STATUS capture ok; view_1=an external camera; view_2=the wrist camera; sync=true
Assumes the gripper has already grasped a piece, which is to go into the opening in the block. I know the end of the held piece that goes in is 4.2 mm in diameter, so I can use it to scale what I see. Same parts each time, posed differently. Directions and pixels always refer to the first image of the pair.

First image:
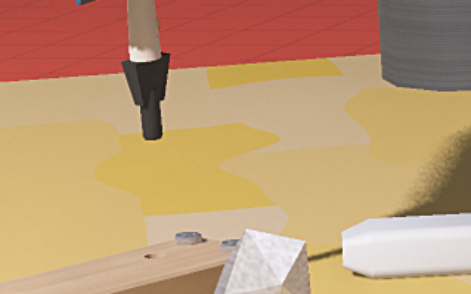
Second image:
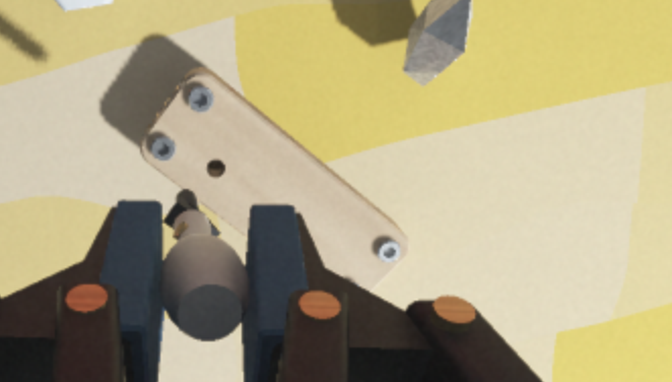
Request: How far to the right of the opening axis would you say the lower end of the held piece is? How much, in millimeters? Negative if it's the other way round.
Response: 1
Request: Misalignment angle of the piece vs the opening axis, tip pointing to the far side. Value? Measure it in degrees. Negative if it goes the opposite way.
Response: 6
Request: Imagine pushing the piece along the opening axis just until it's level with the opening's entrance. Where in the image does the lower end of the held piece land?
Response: (160, 249)

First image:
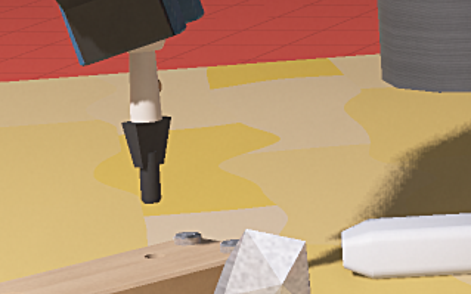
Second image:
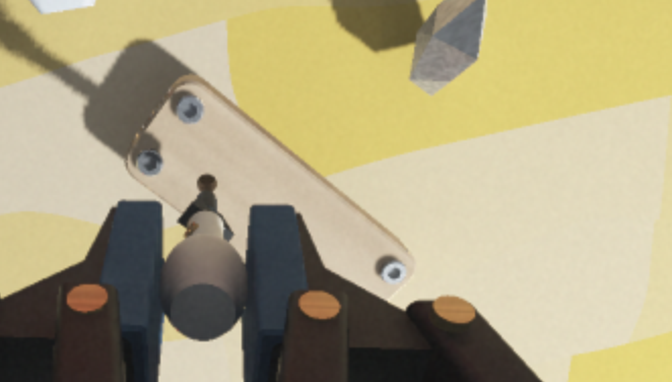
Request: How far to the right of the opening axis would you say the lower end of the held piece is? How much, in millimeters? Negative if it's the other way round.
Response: 0
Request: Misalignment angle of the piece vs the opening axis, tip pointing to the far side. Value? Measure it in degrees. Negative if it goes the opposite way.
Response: 0
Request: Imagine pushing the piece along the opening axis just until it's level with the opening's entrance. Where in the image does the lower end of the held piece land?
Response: (155, 255)
